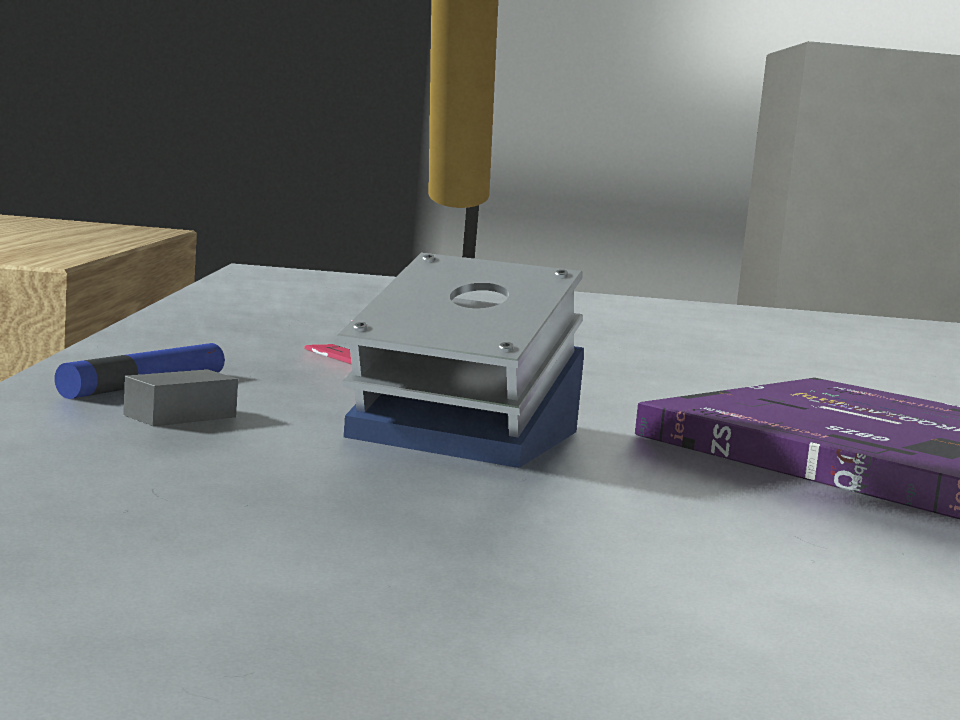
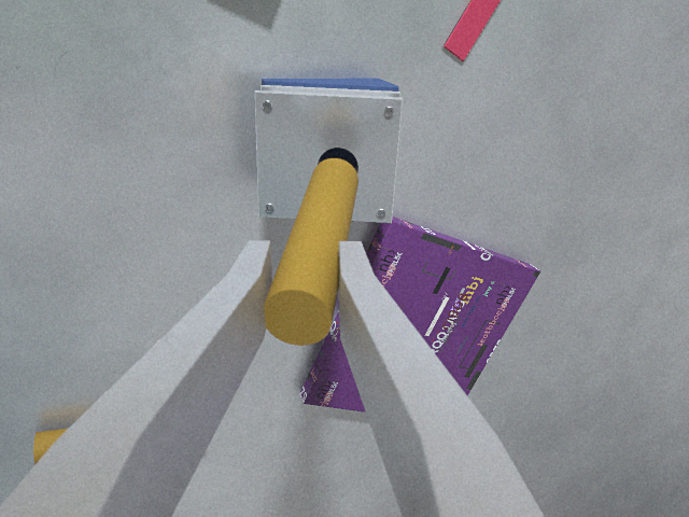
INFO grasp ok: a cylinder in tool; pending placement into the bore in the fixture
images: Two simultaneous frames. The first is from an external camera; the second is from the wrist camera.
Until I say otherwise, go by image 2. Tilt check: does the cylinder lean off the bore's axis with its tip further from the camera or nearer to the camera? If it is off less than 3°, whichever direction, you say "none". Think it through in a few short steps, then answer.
Tip at (335, 180)
50 mm back along its center line: (317, 244)
If it were straight, that would be at (328, 229)
The difference has a component of 17.0 px further from the camera
At about 2.85 px/mm, that's 17.0 / 2.85 = 6.0 mm
Its rear end leans asin(6.0 / 50) = 7° that way, so its tip points nearer to the camera
=> Nearer

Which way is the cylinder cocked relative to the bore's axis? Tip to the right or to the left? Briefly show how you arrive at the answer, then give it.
Tip at (335, 180)
50 mm back along its center line: (317, 244)
If it were straight, that would be at (328, 229)
The difference has a component of 9.5 px to the left
At about 3.12 px/mm, that's 9.5 / 3.12 = 3.0 mm
Its rear end leans asin(3.0 / 50) = 3° that way, so its tip points to the right
=> Right

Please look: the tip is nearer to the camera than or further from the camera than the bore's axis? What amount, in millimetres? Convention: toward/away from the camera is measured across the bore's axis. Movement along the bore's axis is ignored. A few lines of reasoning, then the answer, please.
Image 2: tip at (335, 180), bore at (337, 168)
Image 1: tip at (459, 193), bore at (479, 295)
Let g be the gap along the axis, d the offset away from image 2's camera, and s the offset to the right in image 2
s ≈ -0.5 mm
In image 2 it looks 5.0 mm out along the axis: 0.29 g + 0.96 d = 5.0
In image 1 it looks 31.6 mm out along the axis: 0.9 g - 0.2 d + 0.38 s = 31.6
Solving: g = 34.2 mm, d = -5.1 mm
=> 5.1 mm nearer
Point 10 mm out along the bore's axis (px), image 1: (478, 266)
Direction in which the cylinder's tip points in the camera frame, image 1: [-0.03, 0.82, 0.57]
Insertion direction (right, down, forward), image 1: [0.05, 0.88, 0.48]
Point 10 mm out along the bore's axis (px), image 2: (336, 174)
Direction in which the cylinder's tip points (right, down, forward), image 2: [0.10, -0.54, 0.83]
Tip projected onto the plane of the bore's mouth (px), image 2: (338, 157)
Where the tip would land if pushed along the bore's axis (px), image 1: (464, 293)
